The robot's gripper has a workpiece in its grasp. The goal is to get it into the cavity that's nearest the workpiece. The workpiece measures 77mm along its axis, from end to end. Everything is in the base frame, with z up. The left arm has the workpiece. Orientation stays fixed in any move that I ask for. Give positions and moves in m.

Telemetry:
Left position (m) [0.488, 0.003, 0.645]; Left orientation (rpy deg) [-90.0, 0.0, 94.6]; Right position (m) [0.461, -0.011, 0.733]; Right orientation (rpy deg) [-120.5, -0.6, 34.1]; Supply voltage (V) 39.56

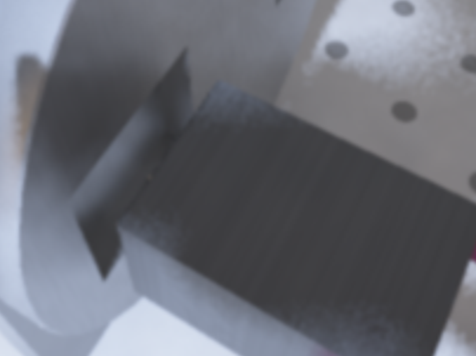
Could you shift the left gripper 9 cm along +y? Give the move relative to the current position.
[0.000, 0.090, 0.000]
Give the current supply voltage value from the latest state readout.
39.56 V
